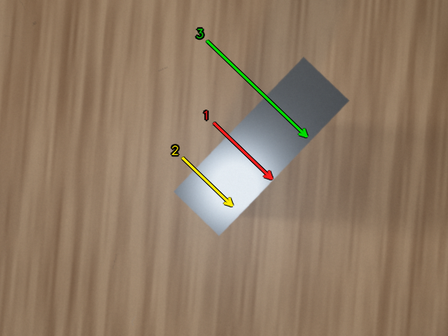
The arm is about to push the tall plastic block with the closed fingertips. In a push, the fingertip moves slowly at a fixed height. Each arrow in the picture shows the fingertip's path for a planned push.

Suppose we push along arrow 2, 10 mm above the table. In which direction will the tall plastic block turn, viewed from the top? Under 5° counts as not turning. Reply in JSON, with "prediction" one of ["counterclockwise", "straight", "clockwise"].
{"prediction": "counterclockwise"}
